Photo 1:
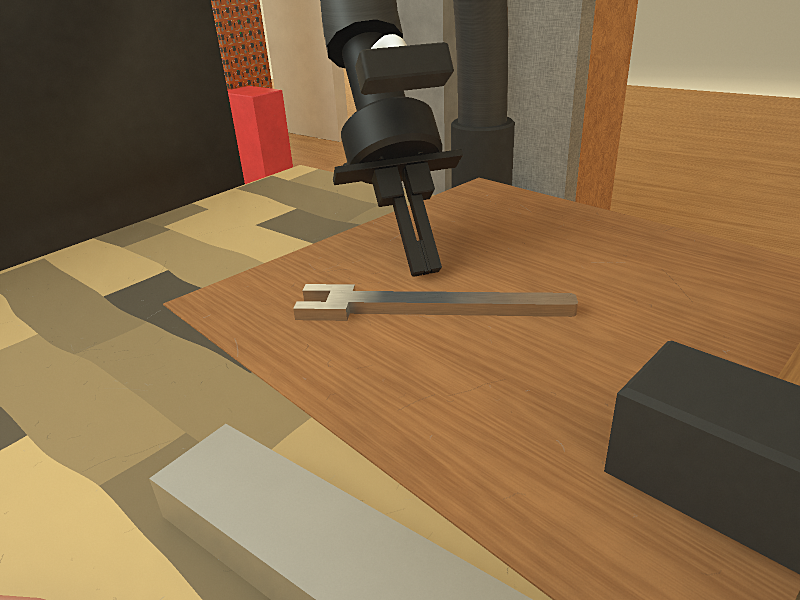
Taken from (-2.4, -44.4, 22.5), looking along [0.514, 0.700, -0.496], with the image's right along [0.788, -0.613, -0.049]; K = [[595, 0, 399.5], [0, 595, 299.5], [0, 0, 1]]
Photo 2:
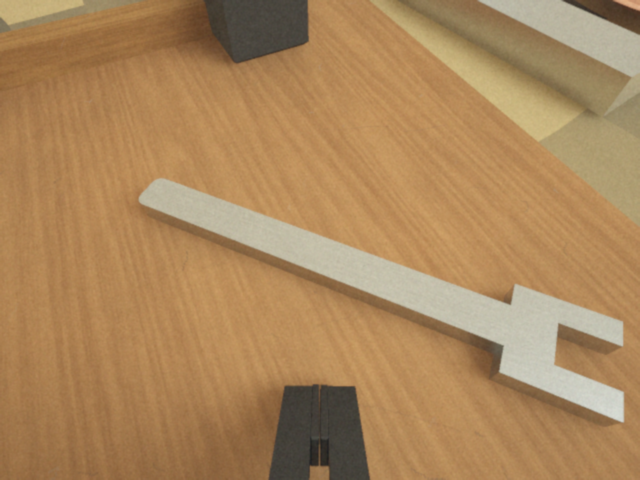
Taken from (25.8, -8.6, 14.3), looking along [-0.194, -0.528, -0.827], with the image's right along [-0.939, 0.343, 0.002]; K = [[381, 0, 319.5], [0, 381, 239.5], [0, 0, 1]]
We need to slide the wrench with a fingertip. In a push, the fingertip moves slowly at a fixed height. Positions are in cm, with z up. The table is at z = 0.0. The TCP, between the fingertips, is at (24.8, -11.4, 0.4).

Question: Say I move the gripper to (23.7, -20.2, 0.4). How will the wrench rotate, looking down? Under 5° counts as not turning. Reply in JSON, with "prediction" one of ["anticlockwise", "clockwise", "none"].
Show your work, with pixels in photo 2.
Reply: The push goes from (319, 395) to (277, 202).
In photo 2, it goes mostly up.
The center of mass is at (370, 279).
The push's line passes left of the center of mass.
Pushing up, left of the center of mass, turns it clockwise.
Answer: {"prediction": "clockwise"}

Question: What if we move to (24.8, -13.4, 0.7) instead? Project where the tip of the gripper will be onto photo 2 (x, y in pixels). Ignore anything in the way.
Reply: (301, 340)

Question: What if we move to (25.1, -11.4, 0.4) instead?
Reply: (312, 398)

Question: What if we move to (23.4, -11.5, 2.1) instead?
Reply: (360, 365)
